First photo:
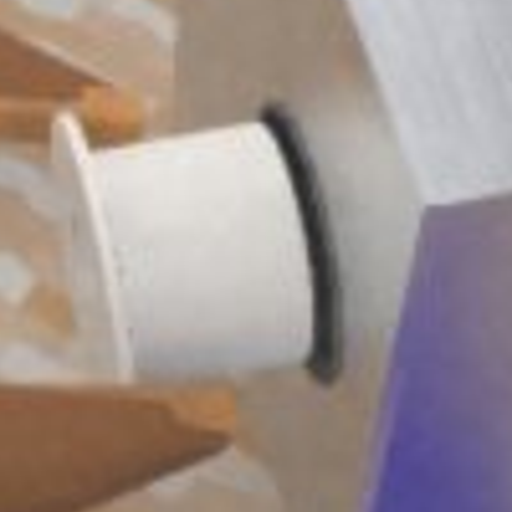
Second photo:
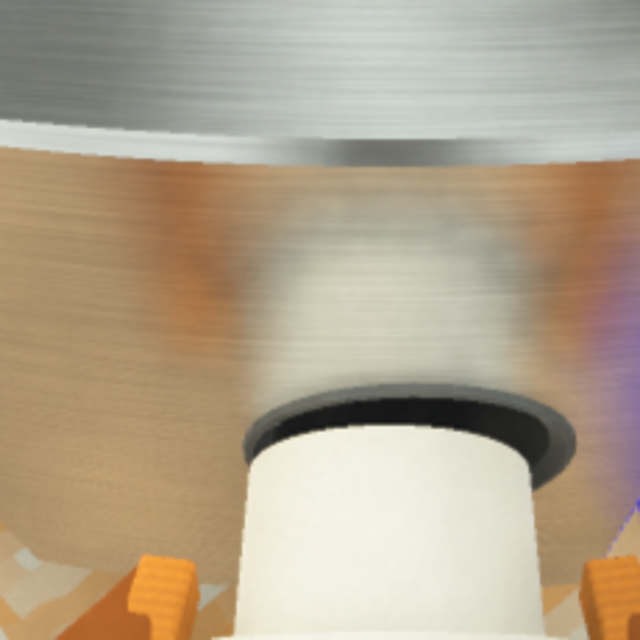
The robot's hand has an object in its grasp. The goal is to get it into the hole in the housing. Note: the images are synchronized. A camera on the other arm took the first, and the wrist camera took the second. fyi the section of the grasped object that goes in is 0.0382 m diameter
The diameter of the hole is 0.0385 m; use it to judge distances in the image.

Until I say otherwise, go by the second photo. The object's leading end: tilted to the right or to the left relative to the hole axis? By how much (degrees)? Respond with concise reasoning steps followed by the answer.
Leading end at [389, 481]
20 mm back along its center line: [389, 611]
If it were straight, that would be at [389, 611]
The difference has a component of 0.0 px to the left
At about 7.98 px/mm, that's 0.0 / 7.98 = 0.0 mm
Its rear end leans asin(0.0 / 20) = 0° that way
Answer: 0 degrees
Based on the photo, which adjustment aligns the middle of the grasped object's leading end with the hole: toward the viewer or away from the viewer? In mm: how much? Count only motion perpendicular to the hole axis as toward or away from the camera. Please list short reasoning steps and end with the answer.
The second photo: leading end at [389, 481], hole at [409, 464]
The first photo: leading end at [277, 241], hole at [293, 243]
Let g be the gap along the axis, d the offset away from the second photo's camera, and s the offset to the right in the second photo
s ≈ -2.8 mm
In the second photo it looks 2.5 mm out along the axis: 0.92 g + 0.4 d = 2.5
In the first photo it looks -0.8 mm across the axis (down is positive): 0.53 d + 0.85 s = -0.8
Solving: g = 1.4 mm, d = 3.0 mm
Answer: toward, 3.0 mm
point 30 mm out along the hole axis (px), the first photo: [105, 280]
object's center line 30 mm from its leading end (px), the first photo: [91, 277]
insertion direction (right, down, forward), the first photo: [0.97, -0.18, 0.16]
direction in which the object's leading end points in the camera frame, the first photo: [0.97, -0.18, 0.16]
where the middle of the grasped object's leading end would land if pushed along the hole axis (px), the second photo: [389, 472]
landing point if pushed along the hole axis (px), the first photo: [286, 239]
